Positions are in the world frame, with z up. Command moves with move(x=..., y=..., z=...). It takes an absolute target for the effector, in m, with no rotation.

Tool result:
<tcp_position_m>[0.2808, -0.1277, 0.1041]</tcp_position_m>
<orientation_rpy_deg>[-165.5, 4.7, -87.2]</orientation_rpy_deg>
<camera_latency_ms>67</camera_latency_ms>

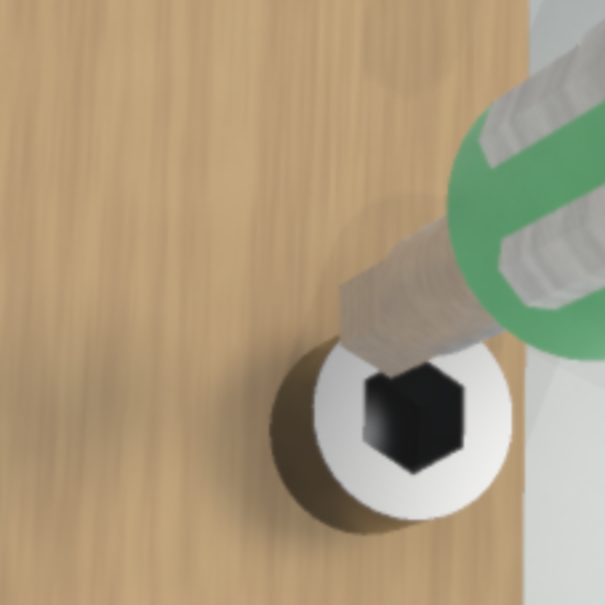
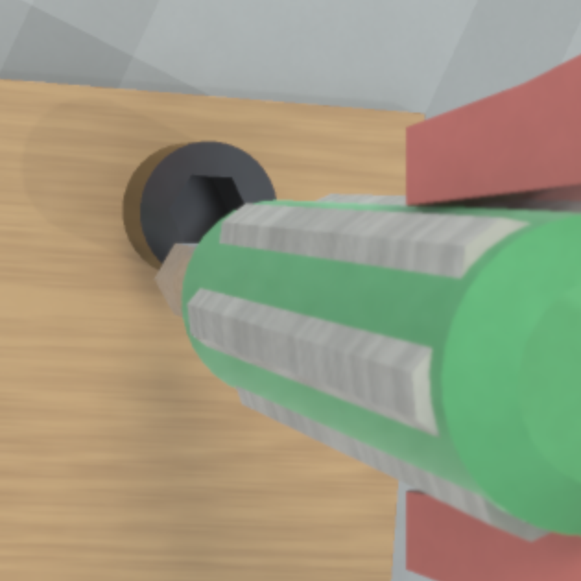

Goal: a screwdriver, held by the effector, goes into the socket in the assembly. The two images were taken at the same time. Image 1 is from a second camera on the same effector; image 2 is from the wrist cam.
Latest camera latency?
67 ms

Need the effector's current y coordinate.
-0.1277 m
